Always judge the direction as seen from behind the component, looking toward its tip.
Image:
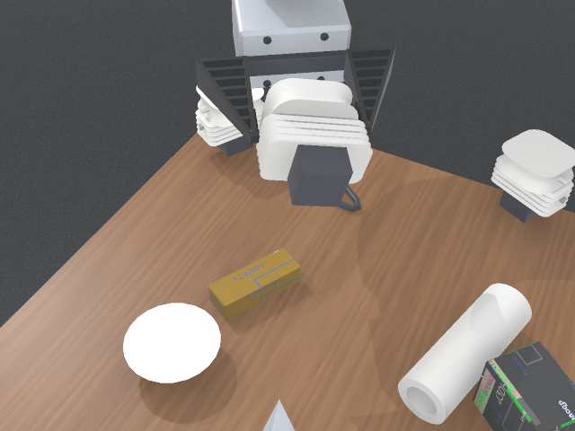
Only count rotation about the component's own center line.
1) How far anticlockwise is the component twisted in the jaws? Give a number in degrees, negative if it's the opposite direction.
11.0
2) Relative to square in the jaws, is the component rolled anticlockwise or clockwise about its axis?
Anticlockwise
